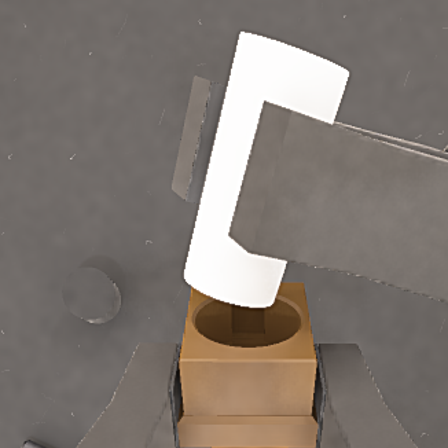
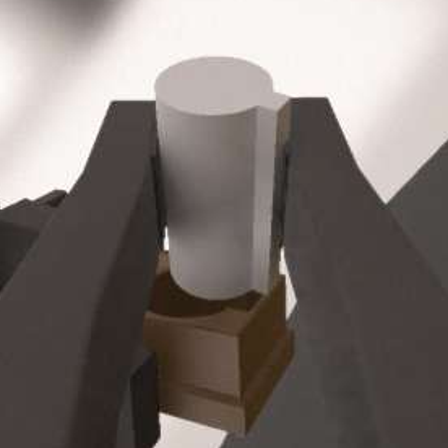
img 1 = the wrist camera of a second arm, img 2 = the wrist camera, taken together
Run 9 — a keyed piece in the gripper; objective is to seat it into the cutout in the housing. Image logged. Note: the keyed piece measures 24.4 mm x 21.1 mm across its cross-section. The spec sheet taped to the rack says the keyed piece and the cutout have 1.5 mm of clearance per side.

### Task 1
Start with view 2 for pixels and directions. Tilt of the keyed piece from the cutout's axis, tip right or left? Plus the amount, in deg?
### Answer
left, 1 degree

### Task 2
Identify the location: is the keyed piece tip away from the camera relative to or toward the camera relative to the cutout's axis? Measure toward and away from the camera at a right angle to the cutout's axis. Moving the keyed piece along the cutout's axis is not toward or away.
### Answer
away

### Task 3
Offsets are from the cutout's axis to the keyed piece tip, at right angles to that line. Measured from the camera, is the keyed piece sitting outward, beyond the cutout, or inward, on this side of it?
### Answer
Outward

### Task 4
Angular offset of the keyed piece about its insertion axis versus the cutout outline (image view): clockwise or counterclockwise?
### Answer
clockwise

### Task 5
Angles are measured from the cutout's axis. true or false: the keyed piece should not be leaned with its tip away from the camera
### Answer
true

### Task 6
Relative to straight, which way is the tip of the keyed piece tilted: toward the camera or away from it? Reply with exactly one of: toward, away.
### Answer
away
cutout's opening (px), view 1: (248,316)
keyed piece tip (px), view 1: (229,287)
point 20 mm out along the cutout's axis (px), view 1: (248,228)
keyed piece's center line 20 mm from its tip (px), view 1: (255,195)
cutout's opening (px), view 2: (191,288)
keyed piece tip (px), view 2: (217,264)
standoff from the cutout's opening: 4.8 mm
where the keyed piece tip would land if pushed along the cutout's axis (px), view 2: (218,283)
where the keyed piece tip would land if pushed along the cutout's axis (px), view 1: (229,306)
